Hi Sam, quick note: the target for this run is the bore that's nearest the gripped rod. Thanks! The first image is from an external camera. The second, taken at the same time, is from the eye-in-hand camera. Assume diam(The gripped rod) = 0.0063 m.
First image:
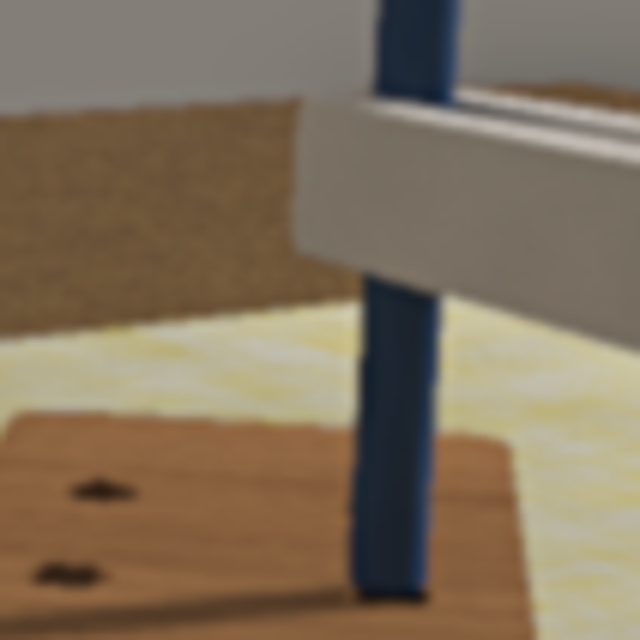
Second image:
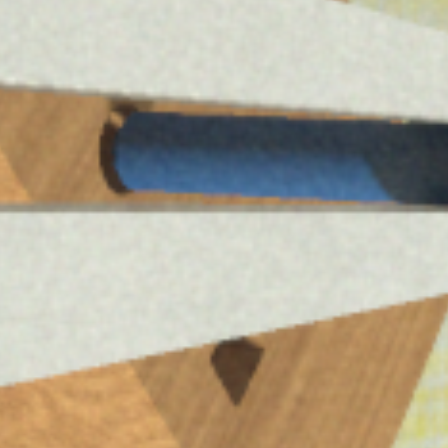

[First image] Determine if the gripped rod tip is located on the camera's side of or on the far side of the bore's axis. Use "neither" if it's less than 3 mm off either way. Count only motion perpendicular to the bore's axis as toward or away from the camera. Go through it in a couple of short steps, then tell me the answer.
The first image: tip at [385, 592], bore at [385, 594]
The second image: tip at [126, 150], bore at [124, 149]
Let g be the gap along the axis, d the offset away from the first image's camera, and s the offset to the right in the first image
s ≈ 0.0 mm
In the first image it looks 0.2 mm out along the axis: 0.96 g + 0.28 d = 0.2
In the second image it looks 0.1 mm across the axis (down is positive): 0.67 d + 0.74 s = 0.1
Solving: g = 0.2 mm, d = 0.1 mm
Final answer: neither
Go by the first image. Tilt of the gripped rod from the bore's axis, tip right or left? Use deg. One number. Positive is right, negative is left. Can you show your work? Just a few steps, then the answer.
Tip at [385, 592]
30 mm back along its center line: [407, 207]
If it were straight, that would be at [407, 207]
The difference has a component of 0.2 px left
At about 13.37 px/mm, that's 0.2 / 13.37 = 0.0 mm
Its back end leans asin(0.0 / 30) = 0° that way
Final answer: 0
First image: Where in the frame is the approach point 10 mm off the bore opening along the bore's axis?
[392, 468]
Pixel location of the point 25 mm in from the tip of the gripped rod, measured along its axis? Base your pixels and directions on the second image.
[409, 162]
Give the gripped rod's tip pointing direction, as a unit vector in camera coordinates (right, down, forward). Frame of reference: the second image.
[-0.94, -0.04, 0.35]
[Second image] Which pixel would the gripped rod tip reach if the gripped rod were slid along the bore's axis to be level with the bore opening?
[124, 150]
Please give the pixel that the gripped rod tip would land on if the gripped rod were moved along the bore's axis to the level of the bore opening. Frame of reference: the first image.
[385, 594]
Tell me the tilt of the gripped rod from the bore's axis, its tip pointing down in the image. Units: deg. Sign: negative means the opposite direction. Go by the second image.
0
